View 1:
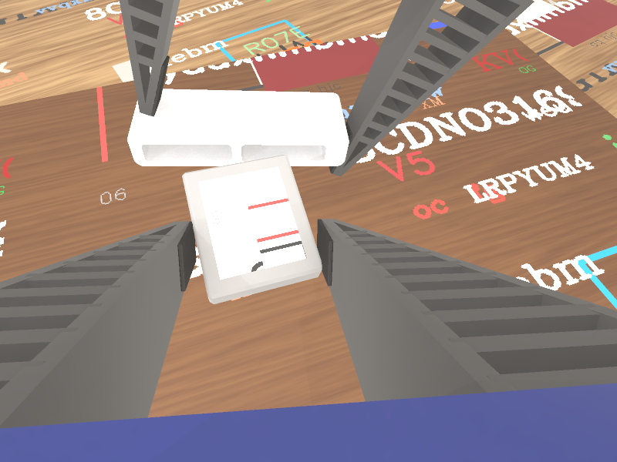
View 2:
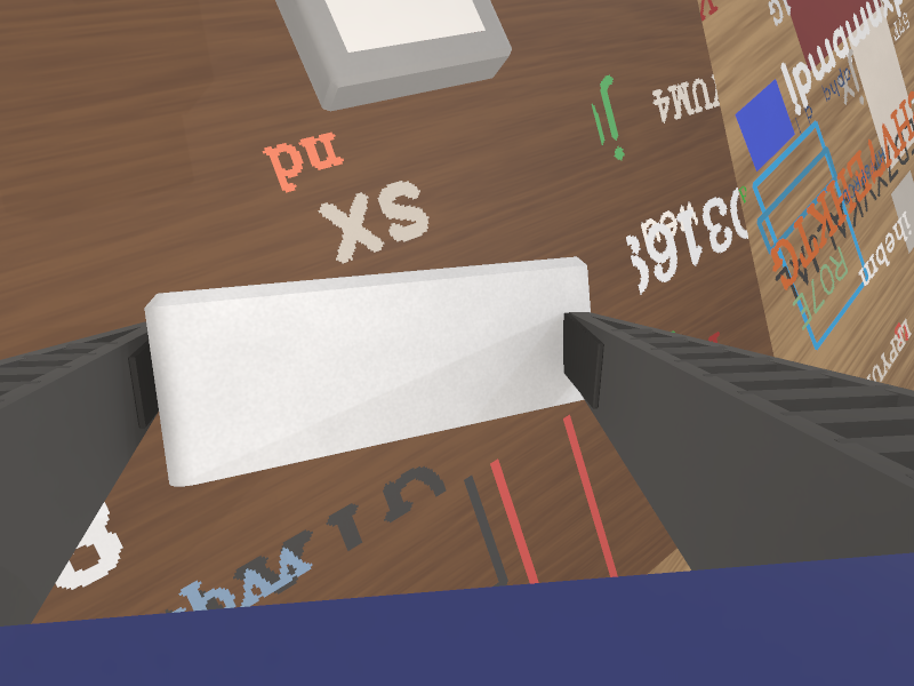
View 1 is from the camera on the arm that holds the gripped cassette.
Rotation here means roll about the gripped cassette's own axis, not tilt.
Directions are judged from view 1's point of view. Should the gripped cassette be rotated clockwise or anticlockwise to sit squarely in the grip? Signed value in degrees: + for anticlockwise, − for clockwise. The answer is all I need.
2
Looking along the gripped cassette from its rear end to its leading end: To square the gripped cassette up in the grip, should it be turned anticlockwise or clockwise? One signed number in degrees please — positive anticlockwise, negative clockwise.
2
